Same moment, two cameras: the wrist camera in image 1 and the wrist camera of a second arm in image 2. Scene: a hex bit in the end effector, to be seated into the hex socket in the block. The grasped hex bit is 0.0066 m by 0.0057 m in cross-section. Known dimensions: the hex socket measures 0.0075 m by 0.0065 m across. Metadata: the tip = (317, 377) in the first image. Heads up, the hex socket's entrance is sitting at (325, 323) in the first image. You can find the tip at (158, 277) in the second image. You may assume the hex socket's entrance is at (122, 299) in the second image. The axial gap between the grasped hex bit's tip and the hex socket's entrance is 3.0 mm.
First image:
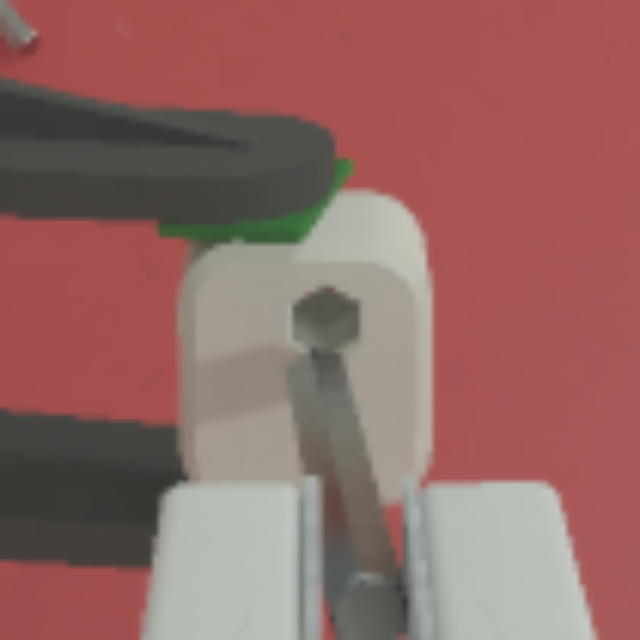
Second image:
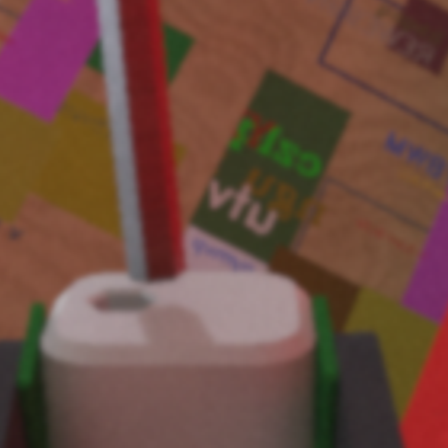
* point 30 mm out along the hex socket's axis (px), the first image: (328, 469)
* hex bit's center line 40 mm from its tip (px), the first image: (357, 558)
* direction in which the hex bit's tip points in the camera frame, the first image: [-0.09, -0.16, 0.98]
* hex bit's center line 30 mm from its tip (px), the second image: (129, 8)
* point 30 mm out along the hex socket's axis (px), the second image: (113, 35)
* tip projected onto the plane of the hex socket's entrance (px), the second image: (159, 302)
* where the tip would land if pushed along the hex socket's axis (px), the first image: (316, 364)
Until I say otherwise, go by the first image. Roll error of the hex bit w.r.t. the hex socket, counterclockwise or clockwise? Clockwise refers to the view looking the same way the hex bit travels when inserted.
counterclockwise
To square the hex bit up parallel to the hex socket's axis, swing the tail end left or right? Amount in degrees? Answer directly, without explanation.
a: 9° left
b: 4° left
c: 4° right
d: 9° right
b
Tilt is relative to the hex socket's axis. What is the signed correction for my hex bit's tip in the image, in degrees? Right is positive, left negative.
4°
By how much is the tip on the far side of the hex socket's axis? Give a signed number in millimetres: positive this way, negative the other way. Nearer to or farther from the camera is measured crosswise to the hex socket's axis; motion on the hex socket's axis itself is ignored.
4
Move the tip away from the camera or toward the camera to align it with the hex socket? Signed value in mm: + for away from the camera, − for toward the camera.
-4
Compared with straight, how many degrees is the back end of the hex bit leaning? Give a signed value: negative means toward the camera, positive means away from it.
-5°
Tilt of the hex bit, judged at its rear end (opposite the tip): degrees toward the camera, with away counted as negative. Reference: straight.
5°
